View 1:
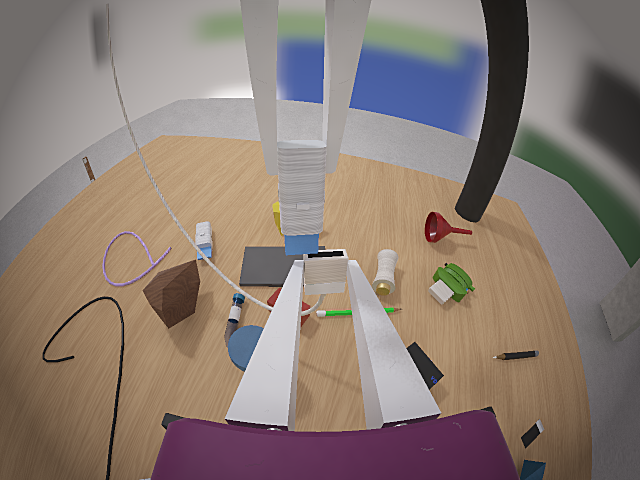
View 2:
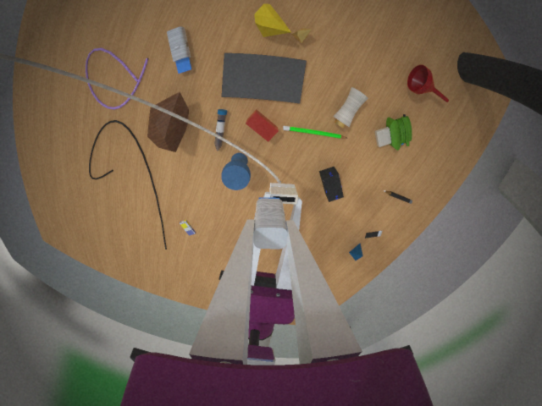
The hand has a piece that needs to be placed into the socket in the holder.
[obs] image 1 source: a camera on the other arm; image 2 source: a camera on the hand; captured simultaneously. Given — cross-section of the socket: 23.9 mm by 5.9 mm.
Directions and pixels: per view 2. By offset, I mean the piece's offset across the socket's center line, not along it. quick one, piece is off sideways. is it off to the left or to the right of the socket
to the left
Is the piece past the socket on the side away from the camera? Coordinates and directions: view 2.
No
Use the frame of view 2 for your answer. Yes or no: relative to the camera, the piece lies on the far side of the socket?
No
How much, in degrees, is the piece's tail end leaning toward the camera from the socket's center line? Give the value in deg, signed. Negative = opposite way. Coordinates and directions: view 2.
0
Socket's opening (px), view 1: (325, 254)
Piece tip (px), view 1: (301, 252)
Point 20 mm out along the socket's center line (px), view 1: (327, 228)
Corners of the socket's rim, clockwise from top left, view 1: (307, 252), (342, 250), (344, 256), (308, 257)
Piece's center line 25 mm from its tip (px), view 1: (301, 219)
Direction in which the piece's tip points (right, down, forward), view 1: [-0.03, 0.82, 0.57]
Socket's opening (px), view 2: (284, 199)
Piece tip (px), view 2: (269, 198)
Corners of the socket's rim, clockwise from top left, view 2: (273, 196), (295, 197), (294, 202), (272, 201)
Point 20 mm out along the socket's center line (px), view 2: (285, 207)
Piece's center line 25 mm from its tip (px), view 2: (269, 210)
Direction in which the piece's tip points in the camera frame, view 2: [-0.02, -0.44, 0.90]
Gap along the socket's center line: 1.9 mm
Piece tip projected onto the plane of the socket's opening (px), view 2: (269, 198)
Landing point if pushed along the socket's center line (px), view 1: (301, 255)
